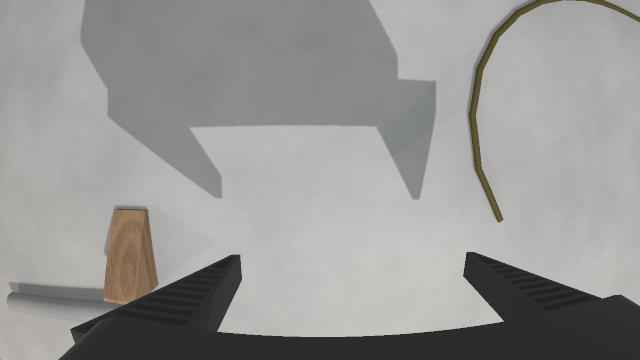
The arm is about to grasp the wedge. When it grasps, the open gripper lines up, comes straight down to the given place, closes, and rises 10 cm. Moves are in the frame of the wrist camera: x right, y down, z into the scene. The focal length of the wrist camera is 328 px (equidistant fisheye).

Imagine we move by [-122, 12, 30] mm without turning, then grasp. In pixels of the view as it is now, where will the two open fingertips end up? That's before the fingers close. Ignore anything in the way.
[72, 258] and [208, 274]

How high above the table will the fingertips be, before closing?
14 mm

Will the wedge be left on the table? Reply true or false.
false
